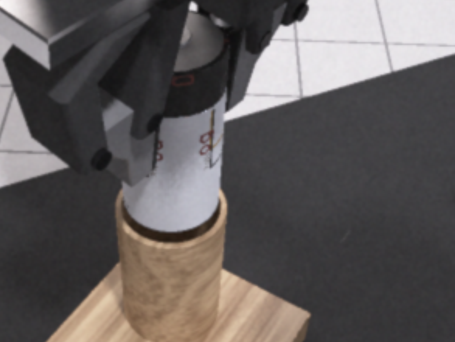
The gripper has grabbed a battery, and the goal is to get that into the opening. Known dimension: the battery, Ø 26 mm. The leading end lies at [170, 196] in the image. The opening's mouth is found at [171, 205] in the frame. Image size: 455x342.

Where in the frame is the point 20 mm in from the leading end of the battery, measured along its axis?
[170, 141]
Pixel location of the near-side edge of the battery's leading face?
[171, 232]
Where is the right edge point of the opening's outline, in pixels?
[221, 204]
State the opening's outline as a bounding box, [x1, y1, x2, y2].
[120, 169, 220, 243]
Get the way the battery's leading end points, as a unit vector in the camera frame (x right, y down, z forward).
[-0.01, 0.64, 0.76]
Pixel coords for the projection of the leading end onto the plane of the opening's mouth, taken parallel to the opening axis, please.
[170, 204]
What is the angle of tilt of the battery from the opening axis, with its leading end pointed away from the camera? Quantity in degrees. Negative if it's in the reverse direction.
-0.1
